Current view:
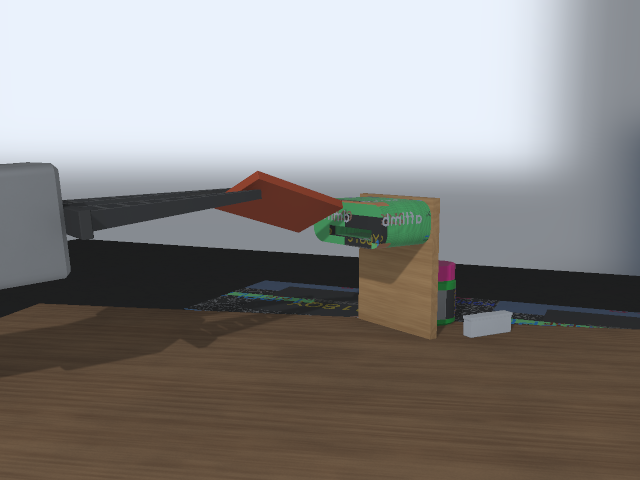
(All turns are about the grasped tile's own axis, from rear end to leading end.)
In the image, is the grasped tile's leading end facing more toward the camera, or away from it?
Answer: away
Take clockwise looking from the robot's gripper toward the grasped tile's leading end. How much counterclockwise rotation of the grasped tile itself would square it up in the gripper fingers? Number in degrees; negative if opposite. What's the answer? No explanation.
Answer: -30.7
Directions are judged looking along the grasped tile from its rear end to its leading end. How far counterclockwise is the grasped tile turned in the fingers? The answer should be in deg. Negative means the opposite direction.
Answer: 30.7
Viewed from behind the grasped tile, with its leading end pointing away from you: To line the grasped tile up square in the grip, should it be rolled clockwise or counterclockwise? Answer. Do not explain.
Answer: clockwise
